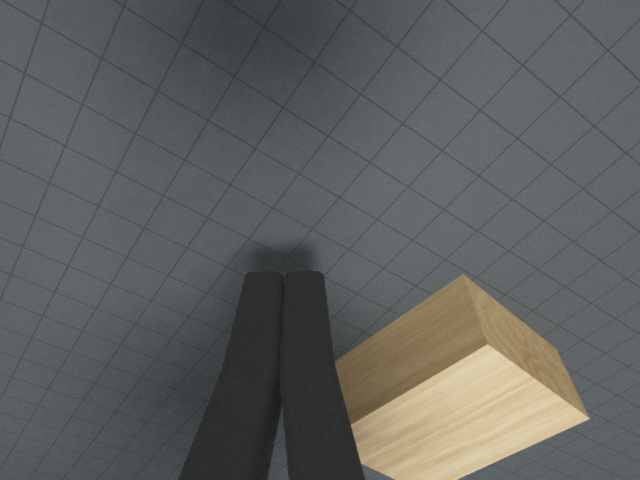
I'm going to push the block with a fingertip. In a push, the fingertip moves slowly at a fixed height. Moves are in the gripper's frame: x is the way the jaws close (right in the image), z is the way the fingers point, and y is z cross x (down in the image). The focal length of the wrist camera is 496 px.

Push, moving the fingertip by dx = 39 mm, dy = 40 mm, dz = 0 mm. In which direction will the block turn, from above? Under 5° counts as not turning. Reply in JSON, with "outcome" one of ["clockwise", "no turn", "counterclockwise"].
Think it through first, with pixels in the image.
The push goes from [285, 297] to [418, 387].
In the image, it goes mostly right.
The center of mass is at [442, 394]. Projected to the push's height, it's at [445, 406].
The push's line passes through the center of mass.
Pushing right, through the center of mass, slides it with almost no turn.
Answer: {"outcome": "no turn"}

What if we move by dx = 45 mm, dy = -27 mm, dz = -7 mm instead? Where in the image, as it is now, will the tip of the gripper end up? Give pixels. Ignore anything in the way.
[485, 228]

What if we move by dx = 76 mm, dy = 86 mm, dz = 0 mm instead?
[504, 460]
